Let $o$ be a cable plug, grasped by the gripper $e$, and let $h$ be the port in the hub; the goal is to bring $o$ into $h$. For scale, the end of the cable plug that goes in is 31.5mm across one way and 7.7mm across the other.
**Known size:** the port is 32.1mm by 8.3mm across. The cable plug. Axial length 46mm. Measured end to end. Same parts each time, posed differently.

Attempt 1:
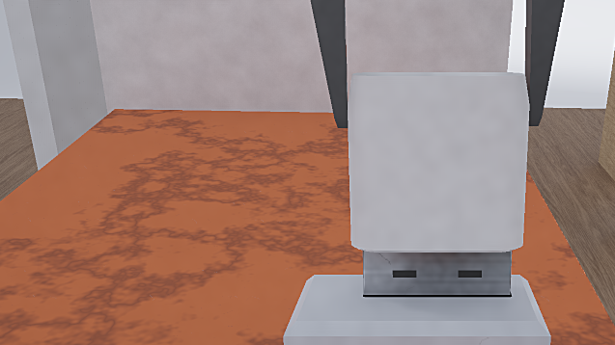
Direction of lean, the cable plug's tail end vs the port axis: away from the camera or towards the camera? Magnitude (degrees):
0°
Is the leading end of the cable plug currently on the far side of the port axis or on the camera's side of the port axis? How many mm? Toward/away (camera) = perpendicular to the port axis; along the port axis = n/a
0 mm
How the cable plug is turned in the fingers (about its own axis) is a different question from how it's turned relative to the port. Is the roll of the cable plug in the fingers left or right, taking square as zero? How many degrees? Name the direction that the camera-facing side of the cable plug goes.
left, 4°
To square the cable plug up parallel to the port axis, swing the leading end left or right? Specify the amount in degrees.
0°
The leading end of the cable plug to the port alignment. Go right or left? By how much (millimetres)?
0 mm

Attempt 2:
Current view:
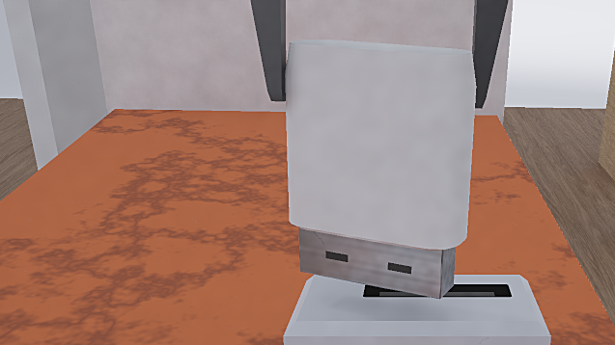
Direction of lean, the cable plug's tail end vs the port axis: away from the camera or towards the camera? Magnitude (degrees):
towards, 3°
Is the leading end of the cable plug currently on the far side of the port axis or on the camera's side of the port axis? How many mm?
camera's side, 9 mm
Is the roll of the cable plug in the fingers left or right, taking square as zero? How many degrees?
left, 22°
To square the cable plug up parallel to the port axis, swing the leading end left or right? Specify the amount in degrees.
right, 2°
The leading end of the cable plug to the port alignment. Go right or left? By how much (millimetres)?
right, 13 mm

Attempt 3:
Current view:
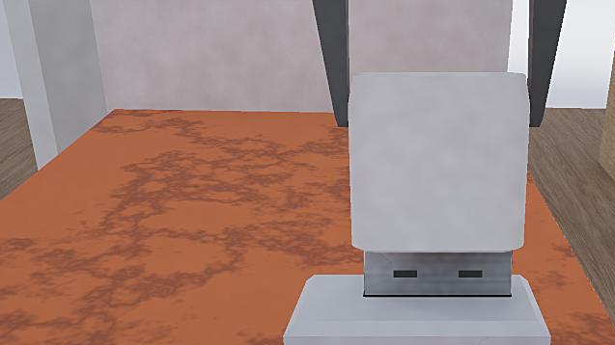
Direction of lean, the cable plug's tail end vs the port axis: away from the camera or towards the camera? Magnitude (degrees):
0°
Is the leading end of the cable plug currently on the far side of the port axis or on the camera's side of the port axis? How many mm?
0 mm
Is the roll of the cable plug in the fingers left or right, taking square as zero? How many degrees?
0°
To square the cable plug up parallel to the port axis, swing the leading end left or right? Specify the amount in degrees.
0°
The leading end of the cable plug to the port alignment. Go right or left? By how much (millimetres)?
0 mm

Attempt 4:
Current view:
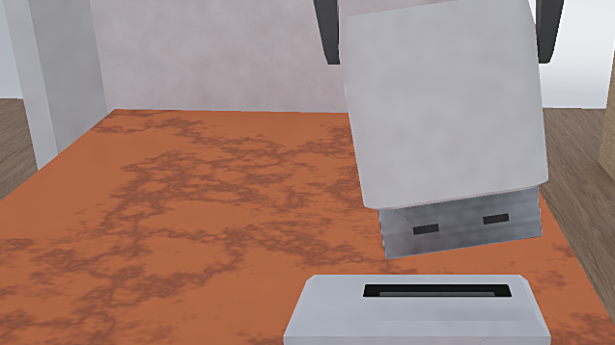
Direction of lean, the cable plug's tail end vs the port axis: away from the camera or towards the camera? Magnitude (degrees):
0°
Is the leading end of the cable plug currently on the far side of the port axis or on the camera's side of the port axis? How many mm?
camera's side, 9 mm
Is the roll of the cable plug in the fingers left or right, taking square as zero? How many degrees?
0°
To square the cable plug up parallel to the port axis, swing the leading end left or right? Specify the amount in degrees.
left, 8°
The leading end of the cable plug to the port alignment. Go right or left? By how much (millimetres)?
left, 5 mm

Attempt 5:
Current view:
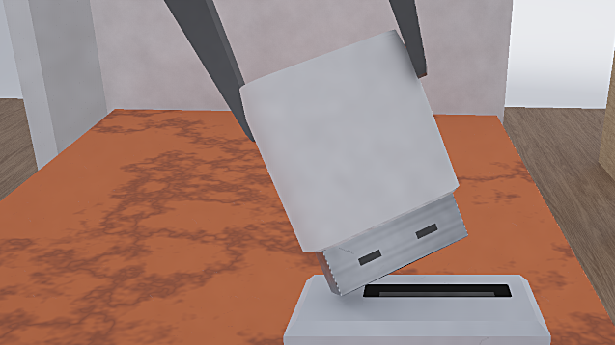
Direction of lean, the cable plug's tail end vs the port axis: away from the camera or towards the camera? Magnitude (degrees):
away, 5°
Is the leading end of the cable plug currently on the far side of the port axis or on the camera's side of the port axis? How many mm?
0 mm
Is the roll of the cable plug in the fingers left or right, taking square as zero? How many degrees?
right, 24°
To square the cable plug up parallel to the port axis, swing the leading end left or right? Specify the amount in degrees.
left, 21°
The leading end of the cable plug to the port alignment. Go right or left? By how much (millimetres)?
right, 8 mm

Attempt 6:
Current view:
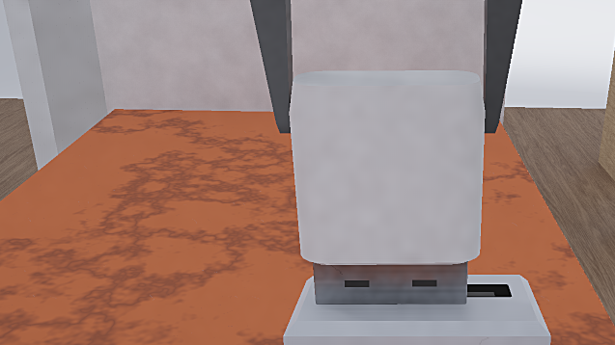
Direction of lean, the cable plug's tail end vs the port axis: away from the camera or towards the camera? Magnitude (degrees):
towards, 8°
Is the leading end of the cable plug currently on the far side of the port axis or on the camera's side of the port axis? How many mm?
camera's side, 5 mm
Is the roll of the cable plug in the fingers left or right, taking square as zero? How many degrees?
0°
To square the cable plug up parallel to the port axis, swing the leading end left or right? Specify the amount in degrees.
0°
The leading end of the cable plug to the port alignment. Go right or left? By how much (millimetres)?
right, 10 mm

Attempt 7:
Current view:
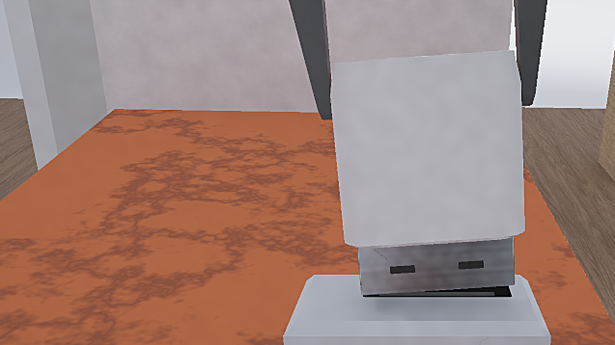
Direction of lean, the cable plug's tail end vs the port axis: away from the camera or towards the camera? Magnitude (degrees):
away, 2°
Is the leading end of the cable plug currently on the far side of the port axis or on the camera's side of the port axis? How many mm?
camera's side, 7 mm
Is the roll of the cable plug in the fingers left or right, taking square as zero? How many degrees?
0°
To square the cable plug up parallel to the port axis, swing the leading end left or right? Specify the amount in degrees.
left, 4°
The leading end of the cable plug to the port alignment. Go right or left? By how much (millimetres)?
0 mm

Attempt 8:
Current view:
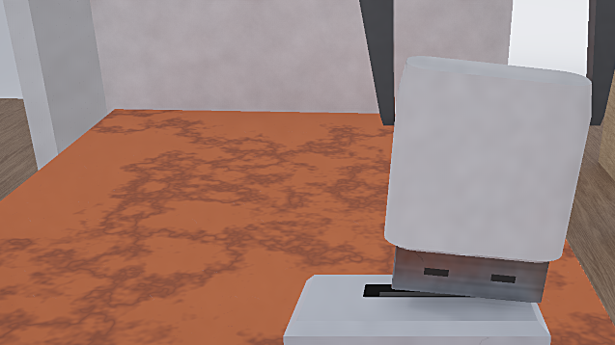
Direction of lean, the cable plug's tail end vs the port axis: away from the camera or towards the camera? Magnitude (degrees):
towards, 8°
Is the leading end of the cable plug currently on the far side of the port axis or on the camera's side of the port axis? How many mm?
camera's side, 4 mm
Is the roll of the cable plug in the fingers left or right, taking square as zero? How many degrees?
0°
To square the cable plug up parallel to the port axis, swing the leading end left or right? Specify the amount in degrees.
right, 6°
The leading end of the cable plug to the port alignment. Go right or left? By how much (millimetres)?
left, 6 mm
